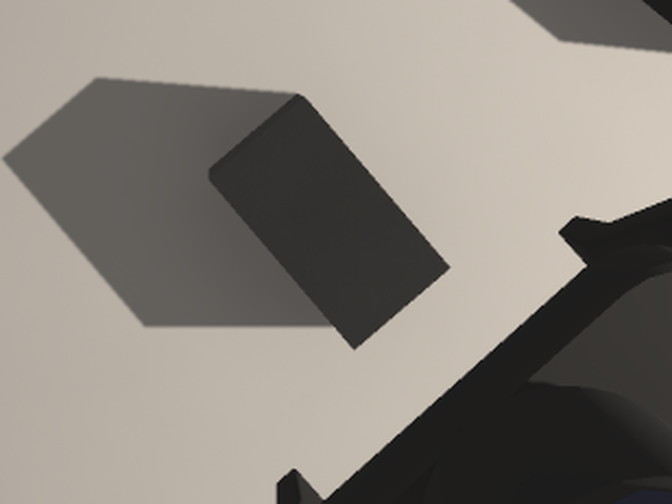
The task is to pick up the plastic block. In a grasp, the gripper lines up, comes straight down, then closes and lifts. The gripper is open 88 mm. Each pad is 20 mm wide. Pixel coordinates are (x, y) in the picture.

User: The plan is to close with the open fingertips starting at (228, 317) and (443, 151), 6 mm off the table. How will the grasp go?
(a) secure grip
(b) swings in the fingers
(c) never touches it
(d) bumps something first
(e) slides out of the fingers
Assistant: a
